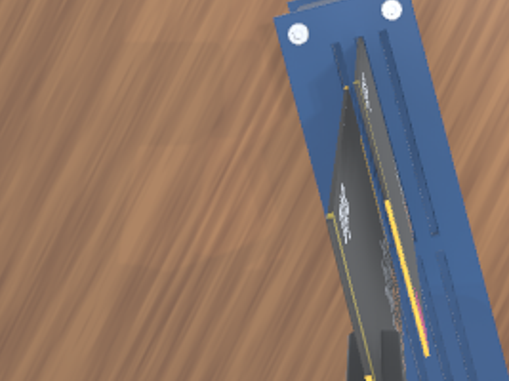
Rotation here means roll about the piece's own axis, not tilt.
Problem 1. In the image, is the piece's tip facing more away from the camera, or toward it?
away
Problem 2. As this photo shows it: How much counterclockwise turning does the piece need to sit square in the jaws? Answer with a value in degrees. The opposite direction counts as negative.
-13.0
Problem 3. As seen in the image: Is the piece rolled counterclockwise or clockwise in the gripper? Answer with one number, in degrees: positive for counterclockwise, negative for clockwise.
13.0
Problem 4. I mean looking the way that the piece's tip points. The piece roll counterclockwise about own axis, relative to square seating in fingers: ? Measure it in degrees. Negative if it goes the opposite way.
13.0
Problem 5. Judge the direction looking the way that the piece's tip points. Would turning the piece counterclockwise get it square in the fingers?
no
